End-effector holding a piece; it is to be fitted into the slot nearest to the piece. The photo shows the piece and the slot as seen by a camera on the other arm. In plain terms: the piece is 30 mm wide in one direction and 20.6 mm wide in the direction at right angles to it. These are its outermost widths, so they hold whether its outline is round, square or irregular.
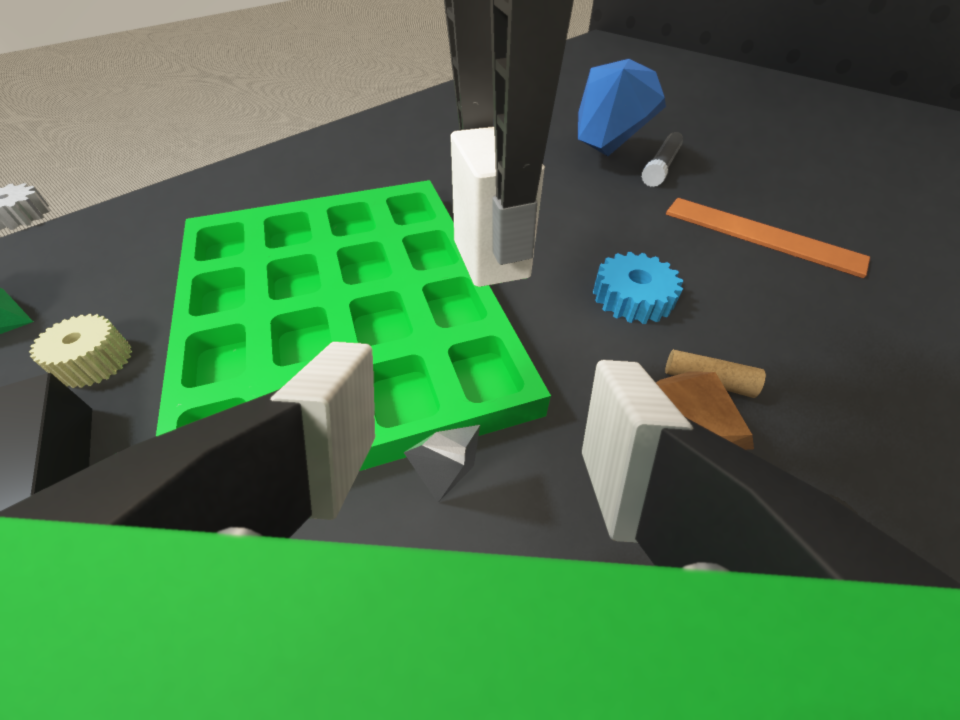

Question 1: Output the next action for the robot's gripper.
Roll the piece 2.9° counterclockwise, as seen from its tail end. Then guide it straight in.
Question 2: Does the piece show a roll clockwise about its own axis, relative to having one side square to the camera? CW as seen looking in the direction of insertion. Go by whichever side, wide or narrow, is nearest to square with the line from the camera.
no
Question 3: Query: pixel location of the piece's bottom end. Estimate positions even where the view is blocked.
[491, 258]
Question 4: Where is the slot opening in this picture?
[484, 367]
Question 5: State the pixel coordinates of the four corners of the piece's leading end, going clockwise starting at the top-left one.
[455, 240], [503, 232], [529, 277], [476, 287]
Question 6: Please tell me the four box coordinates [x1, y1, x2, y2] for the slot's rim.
[444, 333, 528, 405]
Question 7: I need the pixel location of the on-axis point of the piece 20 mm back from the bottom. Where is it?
[493, 207]
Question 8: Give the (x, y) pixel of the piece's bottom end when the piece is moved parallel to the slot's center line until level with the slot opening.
[487, 366]
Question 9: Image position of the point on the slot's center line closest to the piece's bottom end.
[488, 258]
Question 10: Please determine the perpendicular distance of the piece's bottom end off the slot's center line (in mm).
1.0
